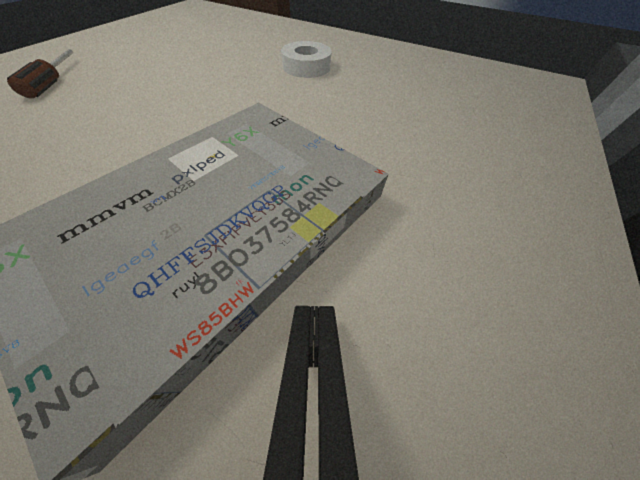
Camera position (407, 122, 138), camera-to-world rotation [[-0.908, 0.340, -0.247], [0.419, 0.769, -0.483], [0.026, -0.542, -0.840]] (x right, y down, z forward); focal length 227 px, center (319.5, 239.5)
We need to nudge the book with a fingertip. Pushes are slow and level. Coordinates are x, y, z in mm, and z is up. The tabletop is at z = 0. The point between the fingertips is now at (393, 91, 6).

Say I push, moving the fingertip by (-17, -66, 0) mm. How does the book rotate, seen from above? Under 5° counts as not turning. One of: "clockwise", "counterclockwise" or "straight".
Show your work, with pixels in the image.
The push goes from (314, 314) to (298, 220).
In the image, it goes mostly up.
The center of mass is at (209, 215). Projected to the push's height, it's at (213, 221).
The push's line passes right of the center of mass.
Pushing up, right of the center of mass, turns it counterclockwise.
Answer: counterclockwise

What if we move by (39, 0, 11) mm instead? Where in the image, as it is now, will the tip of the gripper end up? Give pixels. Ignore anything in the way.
(241, 342)

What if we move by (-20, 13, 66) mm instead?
(390, 272)
